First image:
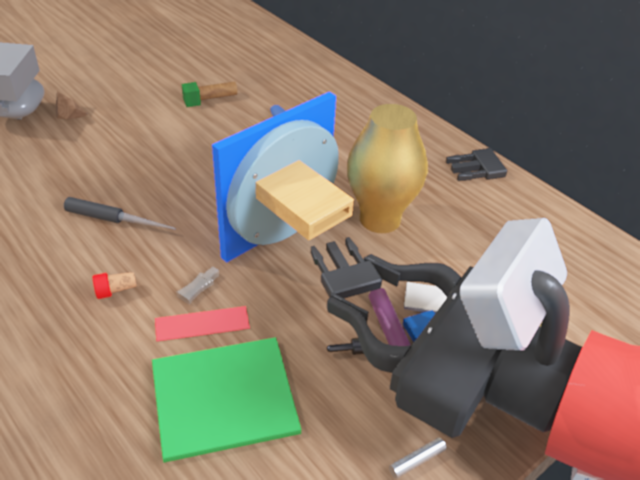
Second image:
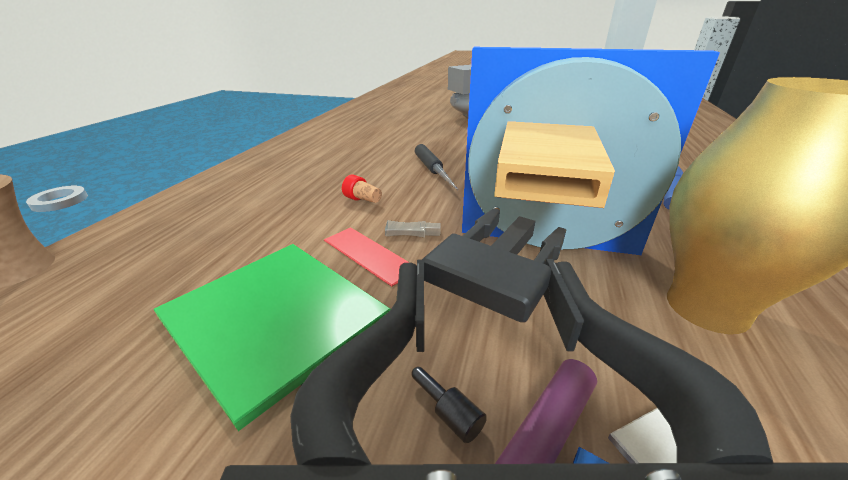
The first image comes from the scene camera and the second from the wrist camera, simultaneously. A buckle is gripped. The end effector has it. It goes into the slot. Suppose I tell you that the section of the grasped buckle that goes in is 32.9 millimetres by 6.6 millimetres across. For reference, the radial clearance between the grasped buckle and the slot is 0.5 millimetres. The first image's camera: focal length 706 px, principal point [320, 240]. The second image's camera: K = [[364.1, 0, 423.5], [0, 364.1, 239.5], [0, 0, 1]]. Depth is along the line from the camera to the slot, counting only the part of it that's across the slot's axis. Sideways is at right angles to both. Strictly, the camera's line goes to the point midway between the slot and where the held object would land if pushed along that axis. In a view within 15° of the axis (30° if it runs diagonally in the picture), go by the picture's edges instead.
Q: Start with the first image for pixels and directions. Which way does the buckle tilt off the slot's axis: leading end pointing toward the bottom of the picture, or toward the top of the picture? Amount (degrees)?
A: 16° up

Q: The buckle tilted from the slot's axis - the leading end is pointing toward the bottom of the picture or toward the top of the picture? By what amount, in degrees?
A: 16° up

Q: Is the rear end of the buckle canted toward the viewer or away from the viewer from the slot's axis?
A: Toward

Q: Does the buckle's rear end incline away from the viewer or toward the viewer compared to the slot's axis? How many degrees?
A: 13° toward

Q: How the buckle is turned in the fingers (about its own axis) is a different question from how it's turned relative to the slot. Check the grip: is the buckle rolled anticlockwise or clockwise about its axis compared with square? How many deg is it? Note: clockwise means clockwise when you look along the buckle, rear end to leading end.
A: 0°

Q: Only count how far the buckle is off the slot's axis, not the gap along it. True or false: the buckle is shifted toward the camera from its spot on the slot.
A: False

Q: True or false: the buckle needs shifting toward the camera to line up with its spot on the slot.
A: True
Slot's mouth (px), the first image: [331, 219]
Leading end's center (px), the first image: [330, 244]
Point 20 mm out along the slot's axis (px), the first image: [351, 235]
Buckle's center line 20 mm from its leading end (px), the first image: [341, 264]
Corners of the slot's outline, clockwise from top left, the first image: [313, 226], [349, 205], [348, 213], [313, 234]
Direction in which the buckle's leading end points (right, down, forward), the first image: [-0.37, -0.65, 0.66]
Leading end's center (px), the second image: [526, 225]
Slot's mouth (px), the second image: [550, 185]
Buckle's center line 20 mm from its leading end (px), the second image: [505, 249]
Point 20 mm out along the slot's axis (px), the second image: [552, 209]
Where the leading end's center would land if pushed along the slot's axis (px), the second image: [526, 216]
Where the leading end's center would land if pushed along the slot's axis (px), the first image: [323, 239]
